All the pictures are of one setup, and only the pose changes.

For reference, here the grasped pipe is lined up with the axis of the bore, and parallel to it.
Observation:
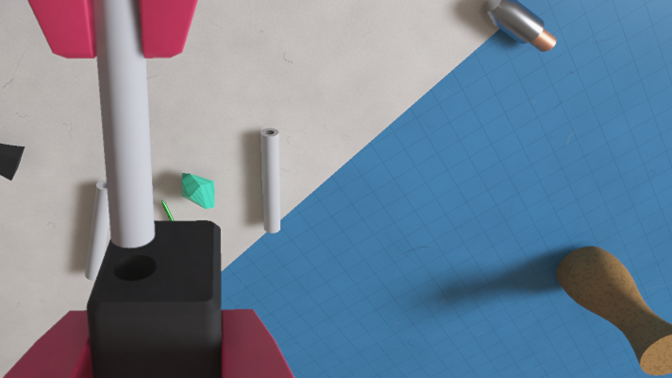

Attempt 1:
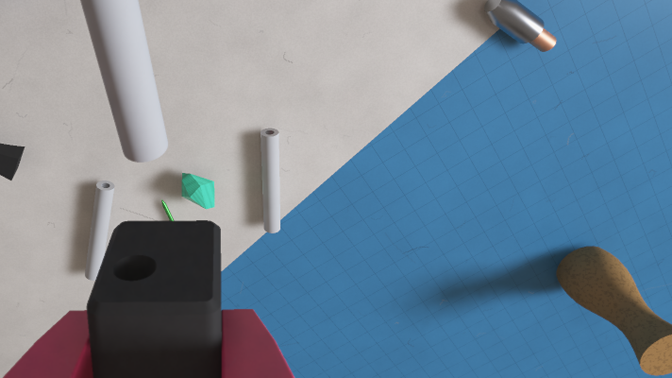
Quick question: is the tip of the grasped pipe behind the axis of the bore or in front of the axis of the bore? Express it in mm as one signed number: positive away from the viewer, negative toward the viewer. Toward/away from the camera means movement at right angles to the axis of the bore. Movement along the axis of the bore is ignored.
0
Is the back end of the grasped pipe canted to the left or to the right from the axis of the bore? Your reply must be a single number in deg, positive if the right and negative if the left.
-9

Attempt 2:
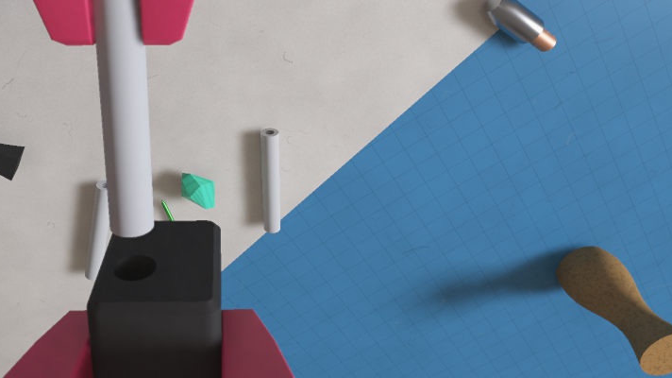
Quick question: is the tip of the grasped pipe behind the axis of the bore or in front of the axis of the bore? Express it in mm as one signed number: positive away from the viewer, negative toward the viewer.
0
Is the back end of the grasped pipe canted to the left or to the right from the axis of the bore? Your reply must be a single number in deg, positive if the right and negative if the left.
0

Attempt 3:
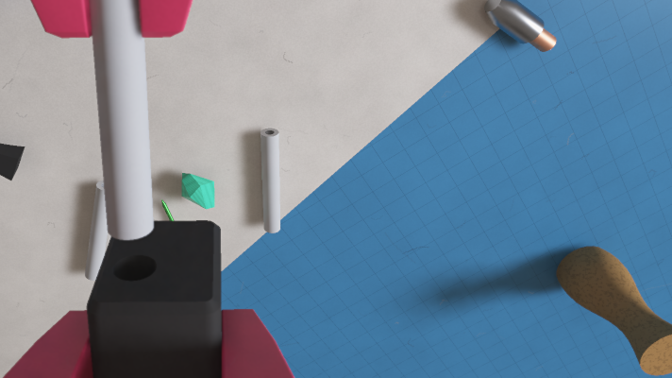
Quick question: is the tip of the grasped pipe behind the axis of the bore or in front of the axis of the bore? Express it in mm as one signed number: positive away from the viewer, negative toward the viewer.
-5
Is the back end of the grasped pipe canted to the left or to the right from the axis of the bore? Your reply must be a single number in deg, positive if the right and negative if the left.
0

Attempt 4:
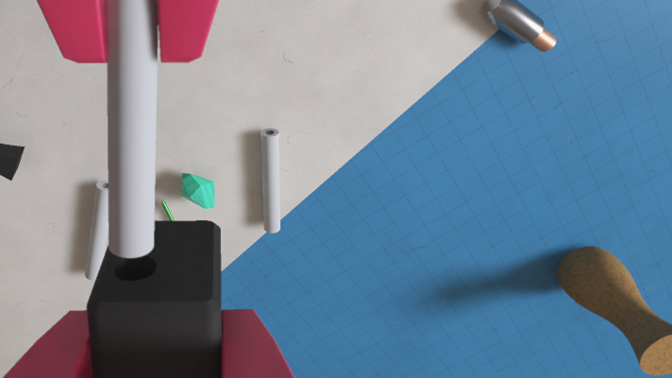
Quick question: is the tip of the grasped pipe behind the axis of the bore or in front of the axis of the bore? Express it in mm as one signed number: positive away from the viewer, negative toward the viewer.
-4
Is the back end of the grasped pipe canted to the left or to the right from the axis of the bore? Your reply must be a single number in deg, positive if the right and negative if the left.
3

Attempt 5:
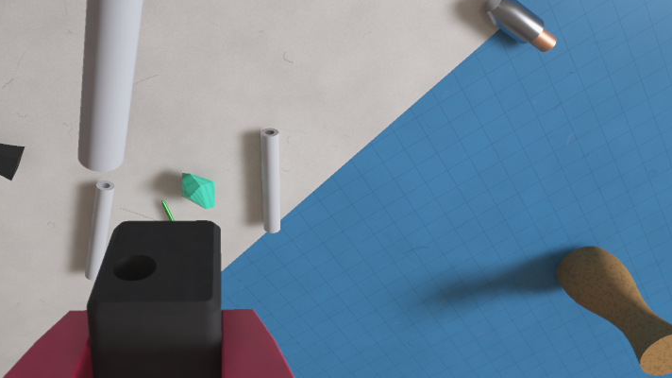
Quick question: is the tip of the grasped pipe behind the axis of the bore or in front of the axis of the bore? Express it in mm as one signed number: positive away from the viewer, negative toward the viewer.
3
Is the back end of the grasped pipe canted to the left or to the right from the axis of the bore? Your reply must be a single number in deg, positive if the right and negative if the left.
8

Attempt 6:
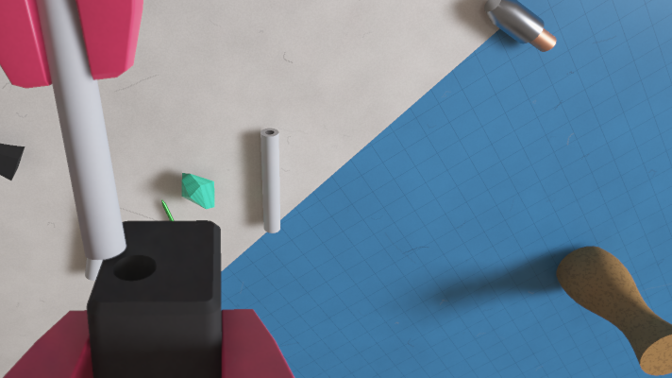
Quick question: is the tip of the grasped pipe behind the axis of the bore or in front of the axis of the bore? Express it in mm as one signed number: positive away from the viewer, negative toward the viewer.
7
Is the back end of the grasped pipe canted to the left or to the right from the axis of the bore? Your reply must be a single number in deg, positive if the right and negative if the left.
-5

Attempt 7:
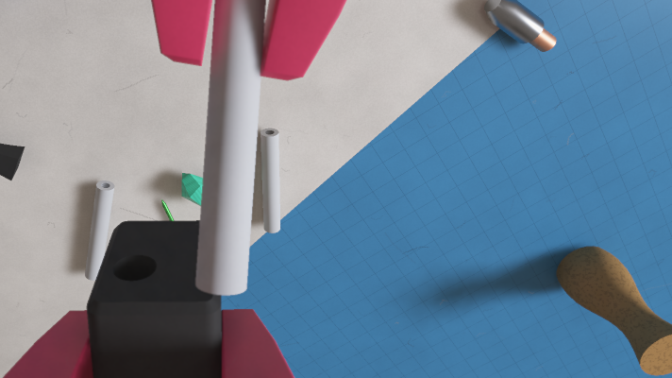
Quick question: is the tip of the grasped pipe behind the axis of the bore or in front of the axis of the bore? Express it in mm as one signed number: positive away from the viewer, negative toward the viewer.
-20
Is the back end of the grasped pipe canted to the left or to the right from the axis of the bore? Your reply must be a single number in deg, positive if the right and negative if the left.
6
